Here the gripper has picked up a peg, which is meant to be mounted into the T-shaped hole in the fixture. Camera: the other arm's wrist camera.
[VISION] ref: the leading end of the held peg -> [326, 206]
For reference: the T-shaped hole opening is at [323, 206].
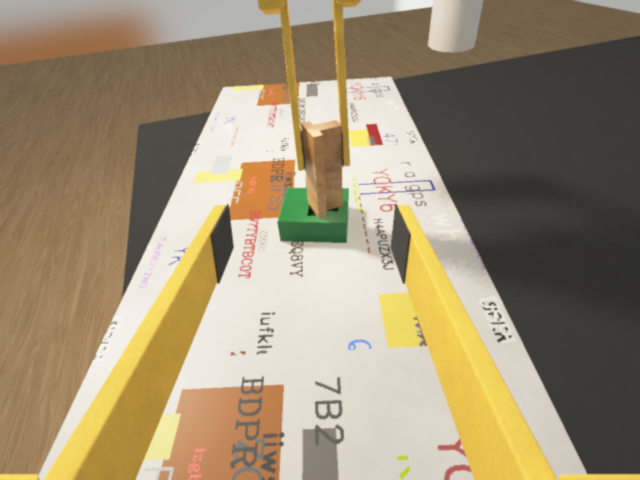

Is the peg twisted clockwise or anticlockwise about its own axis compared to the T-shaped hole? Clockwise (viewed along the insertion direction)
anticlockwise

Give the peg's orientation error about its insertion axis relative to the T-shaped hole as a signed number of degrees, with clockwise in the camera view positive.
-28°

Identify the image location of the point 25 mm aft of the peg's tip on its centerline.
[325, 178]

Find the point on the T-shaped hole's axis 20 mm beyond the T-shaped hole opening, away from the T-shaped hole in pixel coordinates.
[322, 184]

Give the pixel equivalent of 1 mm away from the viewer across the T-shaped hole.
0.8

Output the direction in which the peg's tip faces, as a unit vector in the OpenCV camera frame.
[0.05, 0.76, 0.65]

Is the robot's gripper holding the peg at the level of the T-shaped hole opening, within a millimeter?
yes

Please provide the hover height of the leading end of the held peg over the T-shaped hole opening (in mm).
0.2

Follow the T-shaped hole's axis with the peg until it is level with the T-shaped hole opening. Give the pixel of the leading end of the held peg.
[326, 206]

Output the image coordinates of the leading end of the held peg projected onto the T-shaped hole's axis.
[323, 206]
